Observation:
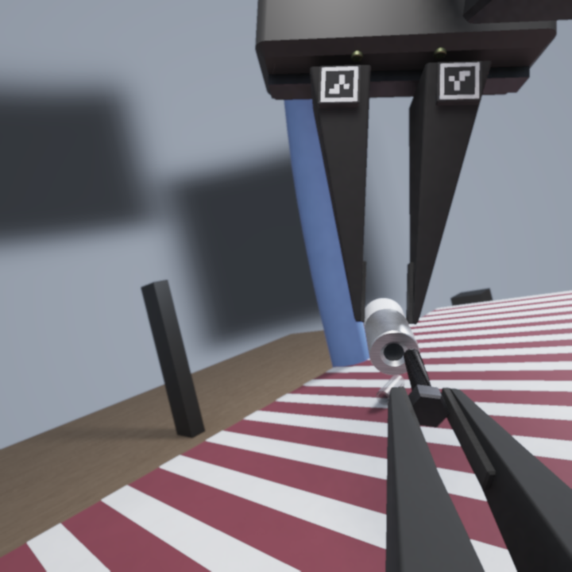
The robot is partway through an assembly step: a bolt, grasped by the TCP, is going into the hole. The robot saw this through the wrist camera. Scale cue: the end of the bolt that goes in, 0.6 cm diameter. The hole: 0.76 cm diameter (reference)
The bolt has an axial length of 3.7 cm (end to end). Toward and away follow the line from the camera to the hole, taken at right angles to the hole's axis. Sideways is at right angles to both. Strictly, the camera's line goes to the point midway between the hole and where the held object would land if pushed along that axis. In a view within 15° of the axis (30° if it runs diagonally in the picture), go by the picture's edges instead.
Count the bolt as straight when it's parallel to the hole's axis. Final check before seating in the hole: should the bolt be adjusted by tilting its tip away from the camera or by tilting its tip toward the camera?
It should be adjusted by tilting its tip 7° toward the camera.
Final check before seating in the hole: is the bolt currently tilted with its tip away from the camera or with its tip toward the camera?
It is tilted with its tip 7° away from the camera.
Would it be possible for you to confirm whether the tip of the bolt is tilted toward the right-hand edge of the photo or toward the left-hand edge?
It is tilted toward the right-hand edge.
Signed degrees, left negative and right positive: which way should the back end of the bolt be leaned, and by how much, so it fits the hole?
+3°
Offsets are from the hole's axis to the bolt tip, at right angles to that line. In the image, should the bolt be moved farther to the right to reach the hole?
No
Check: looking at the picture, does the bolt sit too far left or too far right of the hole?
Too far right
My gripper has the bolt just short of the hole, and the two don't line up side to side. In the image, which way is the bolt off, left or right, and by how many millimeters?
Right, 5.7 mm
